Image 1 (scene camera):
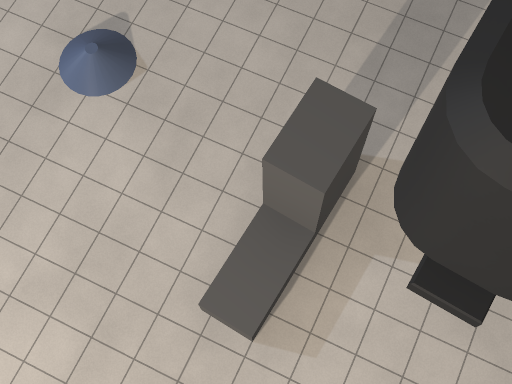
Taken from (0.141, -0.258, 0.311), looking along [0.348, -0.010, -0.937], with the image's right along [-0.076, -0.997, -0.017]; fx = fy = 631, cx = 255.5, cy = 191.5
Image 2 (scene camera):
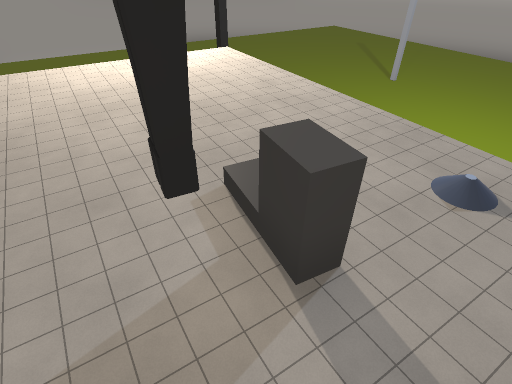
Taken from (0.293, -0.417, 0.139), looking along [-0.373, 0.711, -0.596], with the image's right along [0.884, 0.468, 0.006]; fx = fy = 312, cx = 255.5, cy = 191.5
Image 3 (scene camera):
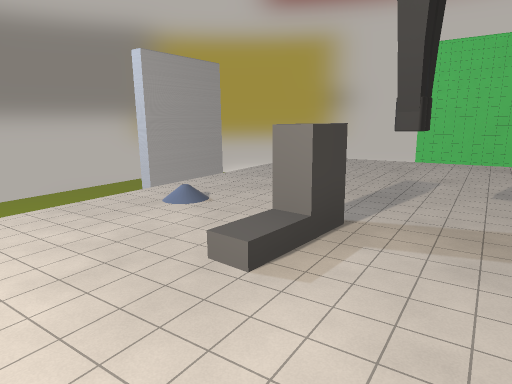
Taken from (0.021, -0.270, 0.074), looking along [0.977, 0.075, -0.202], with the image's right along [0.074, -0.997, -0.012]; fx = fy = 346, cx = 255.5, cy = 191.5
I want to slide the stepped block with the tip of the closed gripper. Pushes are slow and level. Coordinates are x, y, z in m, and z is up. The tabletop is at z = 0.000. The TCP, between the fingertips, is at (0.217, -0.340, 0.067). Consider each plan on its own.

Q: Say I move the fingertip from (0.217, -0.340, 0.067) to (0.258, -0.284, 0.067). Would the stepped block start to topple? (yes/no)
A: yes

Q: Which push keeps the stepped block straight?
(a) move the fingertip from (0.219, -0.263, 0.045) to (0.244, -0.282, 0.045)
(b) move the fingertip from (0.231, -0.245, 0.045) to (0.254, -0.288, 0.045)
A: (a)

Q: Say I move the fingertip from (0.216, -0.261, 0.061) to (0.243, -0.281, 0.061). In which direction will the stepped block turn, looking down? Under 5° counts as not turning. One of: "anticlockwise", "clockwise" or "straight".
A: straight

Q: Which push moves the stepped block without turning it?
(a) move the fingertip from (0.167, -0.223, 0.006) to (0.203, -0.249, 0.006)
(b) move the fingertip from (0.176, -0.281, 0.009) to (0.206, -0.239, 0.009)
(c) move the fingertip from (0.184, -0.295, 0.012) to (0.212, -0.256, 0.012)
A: (a)

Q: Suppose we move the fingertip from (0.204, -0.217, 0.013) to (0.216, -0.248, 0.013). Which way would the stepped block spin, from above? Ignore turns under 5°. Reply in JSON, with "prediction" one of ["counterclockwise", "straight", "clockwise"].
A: {"prediction": "counterclockwise"}

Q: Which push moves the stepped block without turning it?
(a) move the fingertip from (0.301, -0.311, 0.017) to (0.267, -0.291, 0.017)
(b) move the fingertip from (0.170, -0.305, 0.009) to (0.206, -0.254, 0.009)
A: (a)
